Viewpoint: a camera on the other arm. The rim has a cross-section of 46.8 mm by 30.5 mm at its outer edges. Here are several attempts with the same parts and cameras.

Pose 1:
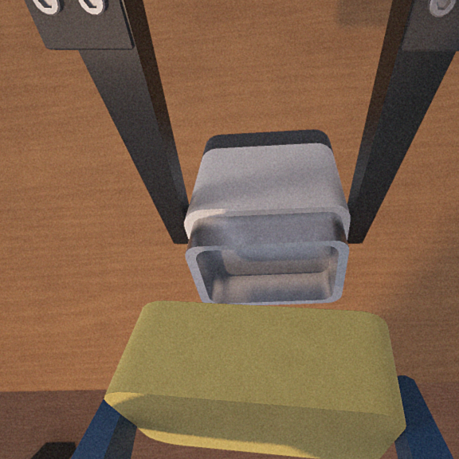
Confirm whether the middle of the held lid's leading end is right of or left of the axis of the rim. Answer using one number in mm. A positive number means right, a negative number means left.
-1
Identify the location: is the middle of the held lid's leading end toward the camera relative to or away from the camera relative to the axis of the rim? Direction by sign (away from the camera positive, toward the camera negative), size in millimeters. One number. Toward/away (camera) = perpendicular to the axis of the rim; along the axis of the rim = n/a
-9
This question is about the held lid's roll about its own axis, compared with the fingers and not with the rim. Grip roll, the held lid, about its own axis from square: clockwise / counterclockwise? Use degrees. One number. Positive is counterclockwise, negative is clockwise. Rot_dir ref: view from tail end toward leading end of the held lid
-3
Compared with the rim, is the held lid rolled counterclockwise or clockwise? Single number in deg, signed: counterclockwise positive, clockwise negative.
0
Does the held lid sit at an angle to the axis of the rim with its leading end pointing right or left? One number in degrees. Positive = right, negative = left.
6
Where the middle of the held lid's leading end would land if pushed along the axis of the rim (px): (265, 259)
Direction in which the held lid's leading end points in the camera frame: [0.09, -0.69, 0.71]
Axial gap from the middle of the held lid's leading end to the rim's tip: 26 mm

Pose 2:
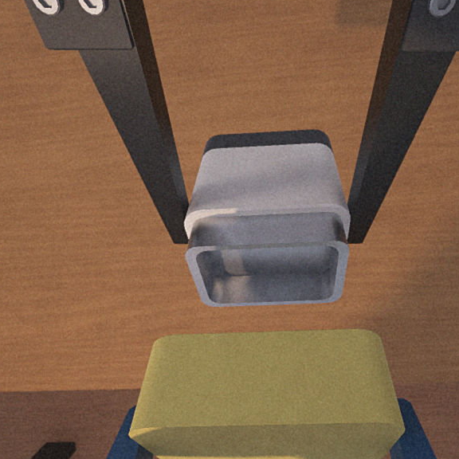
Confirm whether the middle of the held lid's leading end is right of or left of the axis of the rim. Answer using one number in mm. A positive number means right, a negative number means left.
0
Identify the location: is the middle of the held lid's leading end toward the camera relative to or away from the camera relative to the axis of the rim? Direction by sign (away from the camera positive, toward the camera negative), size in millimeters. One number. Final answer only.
0
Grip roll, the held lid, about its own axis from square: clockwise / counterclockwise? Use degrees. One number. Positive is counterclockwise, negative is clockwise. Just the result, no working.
0
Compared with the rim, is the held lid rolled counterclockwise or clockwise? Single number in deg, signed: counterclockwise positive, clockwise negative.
0
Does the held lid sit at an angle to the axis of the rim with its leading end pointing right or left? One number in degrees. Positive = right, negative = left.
0
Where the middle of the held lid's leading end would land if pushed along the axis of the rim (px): (268, 277)
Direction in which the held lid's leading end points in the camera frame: [0.00, -0.69, 0.72]
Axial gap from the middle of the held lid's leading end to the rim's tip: 27 mm

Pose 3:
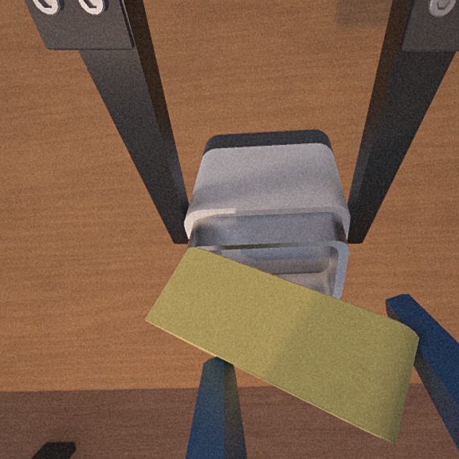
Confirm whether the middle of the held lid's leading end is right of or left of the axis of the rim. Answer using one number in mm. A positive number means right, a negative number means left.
7
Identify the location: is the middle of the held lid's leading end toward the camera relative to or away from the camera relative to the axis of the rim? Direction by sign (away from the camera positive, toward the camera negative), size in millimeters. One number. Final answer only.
-13
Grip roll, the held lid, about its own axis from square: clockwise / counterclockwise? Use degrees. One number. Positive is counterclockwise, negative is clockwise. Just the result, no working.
-4
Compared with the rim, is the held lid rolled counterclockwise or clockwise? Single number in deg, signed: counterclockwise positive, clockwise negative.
2
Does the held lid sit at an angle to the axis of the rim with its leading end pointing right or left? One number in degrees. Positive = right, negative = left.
25
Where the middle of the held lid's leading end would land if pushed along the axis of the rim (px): (290, 247)
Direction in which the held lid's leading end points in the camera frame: [0.41, -0.82, 0.41]
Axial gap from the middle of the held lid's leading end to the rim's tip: 19 mm

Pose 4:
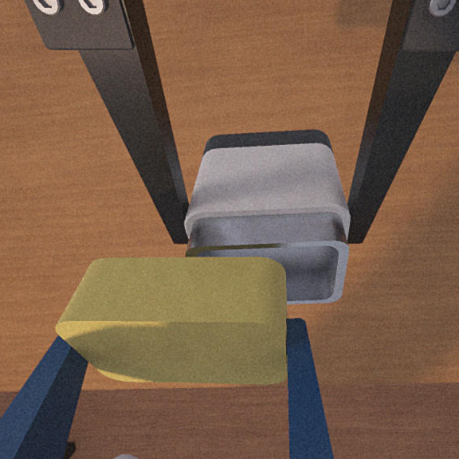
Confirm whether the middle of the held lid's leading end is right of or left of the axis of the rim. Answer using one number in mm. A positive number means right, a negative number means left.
-21
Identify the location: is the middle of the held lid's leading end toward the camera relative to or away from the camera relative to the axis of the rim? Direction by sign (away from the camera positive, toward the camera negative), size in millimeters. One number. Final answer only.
0
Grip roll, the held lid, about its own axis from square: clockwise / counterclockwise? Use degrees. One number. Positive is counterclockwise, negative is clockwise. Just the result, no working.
0
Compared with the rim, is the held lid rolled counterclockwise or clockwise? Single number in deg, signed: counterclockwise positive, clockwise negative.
0
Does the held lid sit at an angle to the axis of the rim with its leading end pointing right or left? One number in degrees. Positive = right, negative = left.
2
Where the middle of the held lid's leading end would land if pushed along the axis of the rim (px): (201, 271)
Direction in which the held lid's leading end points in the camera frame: [0.04, -0.70, 0.71]
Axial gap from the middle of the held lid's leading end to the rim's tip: 9 mm

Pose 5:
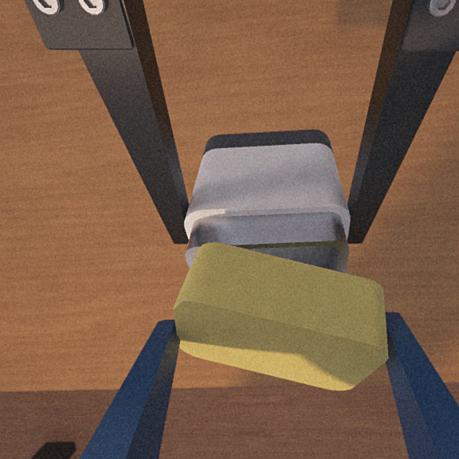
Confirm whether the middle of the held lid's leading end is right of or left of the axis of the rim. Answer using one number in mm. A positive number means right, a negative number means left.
4
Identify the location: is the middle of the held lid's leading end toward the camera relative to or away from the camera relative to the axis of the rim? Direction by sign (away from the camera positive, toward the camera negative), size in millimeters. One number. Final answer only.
0
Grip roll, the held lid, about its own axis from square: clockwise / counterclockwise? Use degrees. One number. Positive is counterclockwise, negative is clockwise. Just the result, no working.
-13
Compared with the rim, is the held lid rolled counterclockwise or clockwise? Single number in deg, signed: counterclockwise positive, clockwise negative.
-13
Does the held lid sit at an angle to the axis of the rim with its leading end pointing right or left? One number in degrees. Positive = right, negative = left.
10
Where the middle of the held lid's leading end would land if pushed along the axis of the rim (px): (281, 276)
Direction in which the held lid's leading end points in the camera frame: [0.18, -0.72, 0.67]
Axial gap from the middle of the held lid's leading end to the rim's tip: 6 mm

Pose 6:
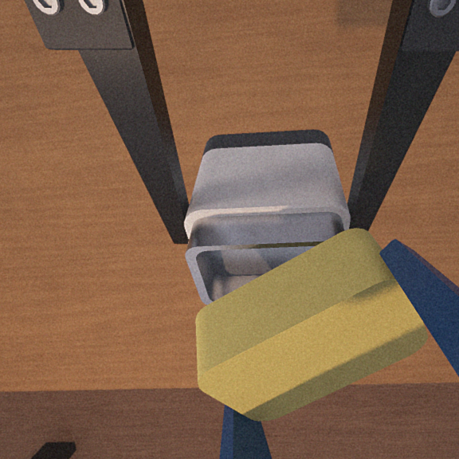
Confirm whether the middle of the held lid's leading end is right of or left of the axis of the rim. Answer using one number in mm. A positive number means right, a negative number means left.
9
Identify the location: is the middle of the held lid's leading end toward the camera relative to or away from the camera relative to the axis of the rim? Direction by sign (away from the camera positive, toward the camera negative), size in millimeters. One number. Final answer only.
-2
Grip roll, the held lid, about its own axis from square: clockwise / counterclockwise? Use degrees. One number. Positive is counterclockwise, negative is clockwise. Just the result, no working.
-25
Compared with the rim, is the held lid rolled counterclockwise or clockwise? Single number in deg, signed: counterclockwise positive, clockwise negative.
24
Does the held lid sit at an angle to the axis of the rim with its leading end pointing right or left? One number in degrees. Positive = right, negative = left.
-12
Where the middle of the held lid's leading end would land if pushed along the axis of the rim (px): (296, 272)
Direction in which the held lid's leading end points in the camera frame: [-0.21, -0.58, 0.78]
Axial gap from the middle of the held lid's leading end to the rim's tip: 11 mm
